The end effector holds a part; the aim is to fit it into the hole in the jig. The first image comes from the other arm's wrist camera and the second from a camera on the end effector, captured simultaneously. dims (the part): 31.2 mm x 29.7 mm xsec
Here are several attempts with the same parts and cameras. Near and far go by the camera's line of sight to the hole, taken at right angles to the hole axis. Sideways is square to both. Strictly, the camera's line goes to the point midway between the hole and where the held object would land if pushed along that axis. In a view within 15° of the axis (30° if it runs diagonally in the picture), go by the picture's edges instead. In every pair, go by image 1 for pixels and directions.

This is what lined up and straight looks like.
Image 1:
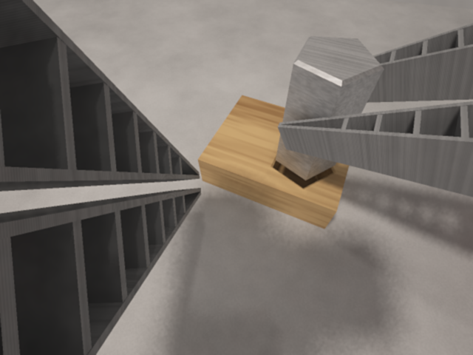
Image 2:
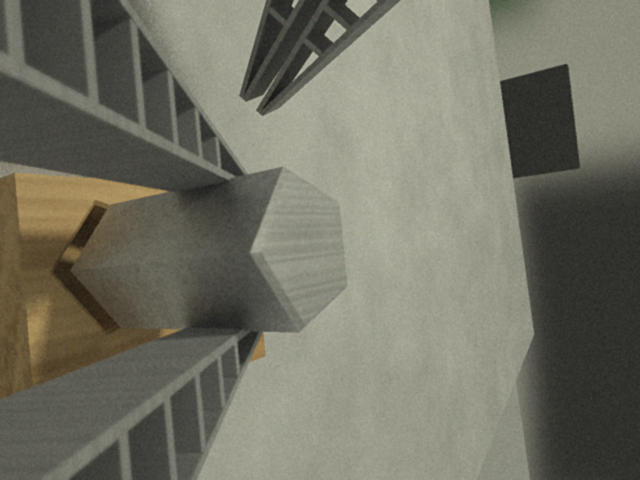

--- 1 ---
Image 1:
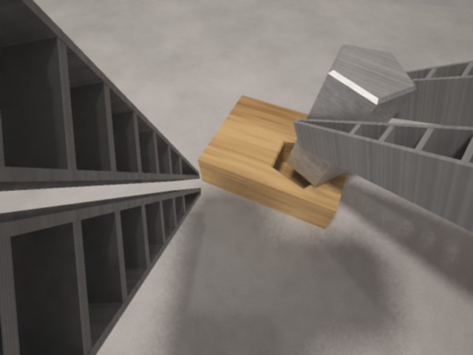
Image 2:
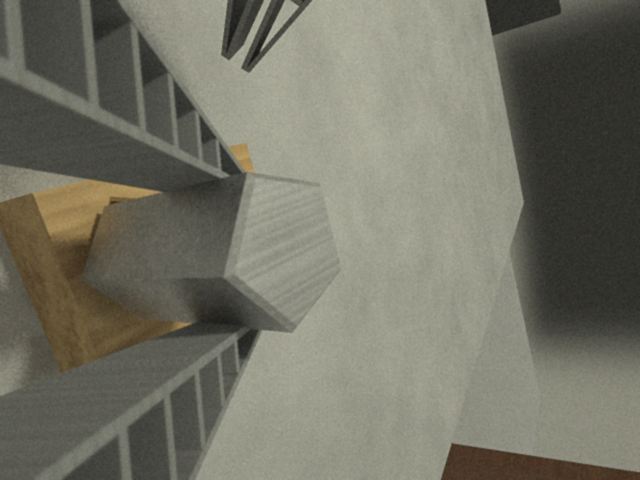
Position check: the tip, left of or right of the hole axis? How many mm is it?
right, 5.7 mm

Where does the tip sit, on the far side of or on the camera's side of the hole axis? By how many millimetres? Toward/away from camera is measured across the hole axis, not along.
camera's side, 0.1 mm

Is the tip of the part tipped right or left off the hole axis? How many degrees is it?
left, 7.2 degrees

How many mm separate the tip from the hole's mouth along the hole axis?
3.1 mm

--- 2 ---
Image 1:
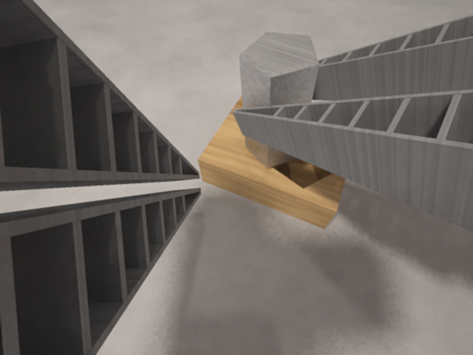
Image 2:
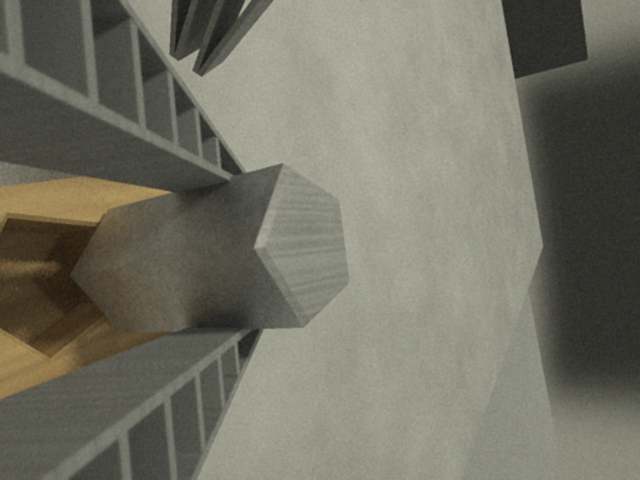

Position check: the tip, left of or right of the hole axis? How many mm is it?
left, 17.4 mm

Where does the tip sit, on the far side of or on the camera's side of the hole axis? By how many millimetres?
far side, 4.7 mm

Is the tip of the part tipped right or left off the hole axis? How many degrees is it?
right, 3.5 degrees

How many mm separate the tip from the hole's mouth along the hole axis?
1.1 mm

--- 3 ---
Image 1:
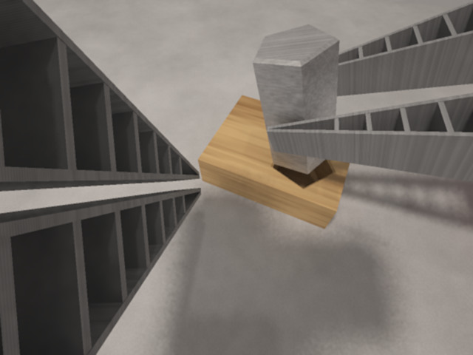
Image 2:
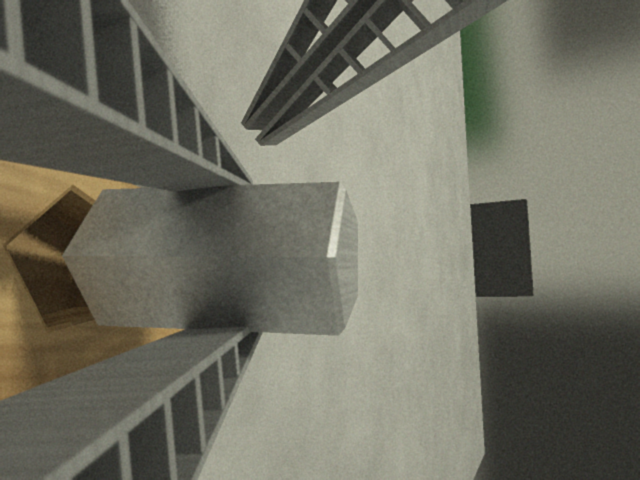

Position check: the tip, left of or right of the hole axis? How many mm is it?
left, 2.1 mm

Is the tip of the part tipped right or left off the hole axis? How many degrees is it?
right, 14.8 degrees

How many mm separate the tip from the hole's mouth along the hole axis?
7.2 mm

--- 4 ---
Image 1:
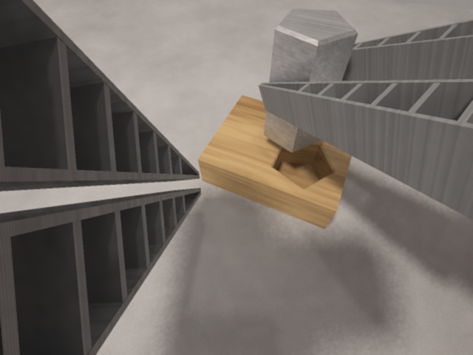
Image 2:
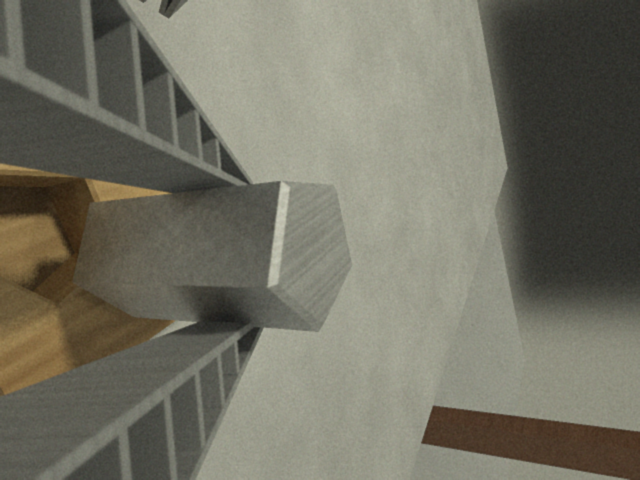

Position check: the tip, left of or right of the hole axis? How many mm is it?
left, 10.1 mm

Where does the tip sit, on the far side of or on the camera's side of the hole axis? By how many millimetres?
far side, 12.0 mm

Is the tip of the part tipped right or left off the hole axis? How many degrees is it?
right, 0.8 degrees

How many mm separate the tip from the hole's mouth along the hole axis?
7.2 mm
